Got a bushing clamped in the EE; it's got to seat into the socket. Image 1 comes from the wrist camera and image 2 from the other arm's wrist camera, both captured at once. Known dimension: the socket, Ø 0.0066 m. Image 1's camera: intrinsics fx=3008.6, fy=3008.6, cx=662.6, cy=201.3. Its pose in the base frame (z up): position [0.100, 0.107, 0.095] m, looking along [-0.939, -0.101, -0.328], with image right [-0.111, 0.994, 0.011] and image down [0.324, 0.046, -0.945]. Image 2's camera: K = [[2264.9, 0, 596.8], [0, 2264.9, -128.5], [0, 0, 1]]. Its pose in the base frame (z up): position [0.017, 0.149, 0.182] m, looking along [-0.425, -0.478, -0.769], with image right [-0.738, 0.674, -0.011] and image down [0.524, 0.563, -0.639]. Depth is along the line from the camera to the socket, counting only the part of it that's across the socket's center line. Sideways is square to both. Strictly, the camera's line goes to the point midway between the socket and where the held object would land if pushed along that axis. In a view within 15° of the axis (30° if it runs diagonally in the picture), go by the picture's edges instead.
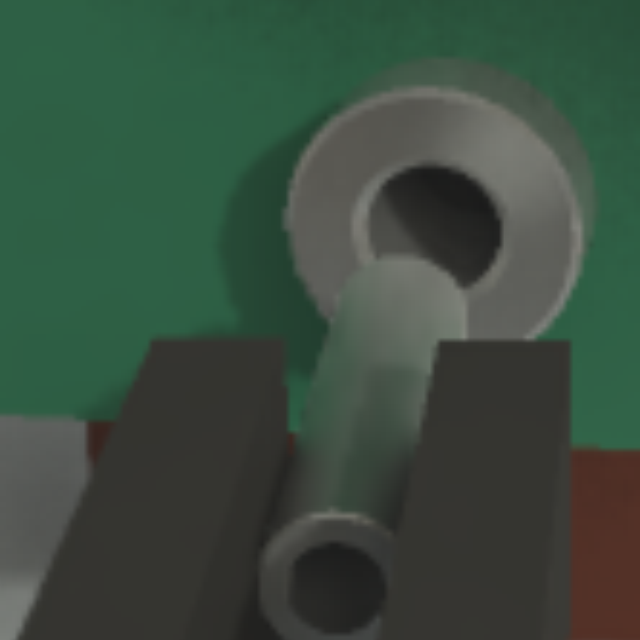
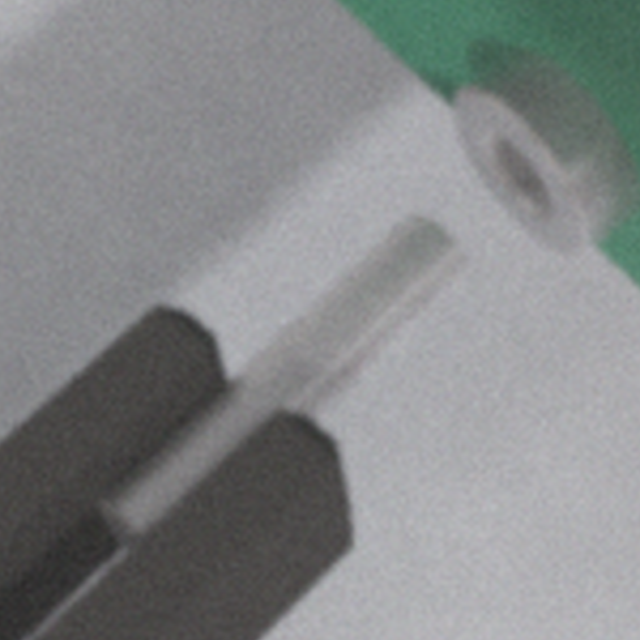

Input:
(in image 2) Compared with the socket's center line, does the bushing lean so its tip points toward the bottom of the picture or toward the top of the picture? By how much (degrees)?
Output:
Up, 5°
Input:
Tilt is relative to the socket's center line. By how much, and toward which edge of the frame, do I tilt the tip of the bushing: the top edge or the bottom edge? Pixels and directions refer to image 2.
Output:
5° toward the bottom edge
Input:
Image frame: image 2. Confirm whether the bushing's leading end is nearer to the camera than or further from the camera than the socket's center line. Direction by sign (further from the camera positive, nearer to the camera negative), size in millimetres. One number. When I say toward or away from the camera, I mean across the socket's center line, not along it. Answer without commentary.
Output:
1.5
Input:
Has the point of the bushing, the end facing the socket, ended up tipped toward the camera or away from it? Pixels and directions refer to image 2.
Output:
Away from it
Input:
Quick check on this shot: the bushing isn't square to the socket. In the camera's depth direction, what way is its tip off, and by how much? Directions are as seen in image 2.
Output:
Away from the camera, 3°
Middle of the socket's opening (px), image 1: (431, 233)
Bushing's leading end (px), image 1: (401, 317)
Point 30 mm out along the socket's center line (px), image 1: (290, 491)
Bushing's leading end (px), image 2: (439, 246)
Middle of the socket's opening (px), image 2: (516, 175)
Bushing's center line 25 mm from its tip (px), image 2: (169, 500)
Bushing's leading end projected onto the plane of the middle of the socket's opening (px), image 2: (516, 187)
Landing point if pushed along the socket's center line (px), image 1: (429, 265)
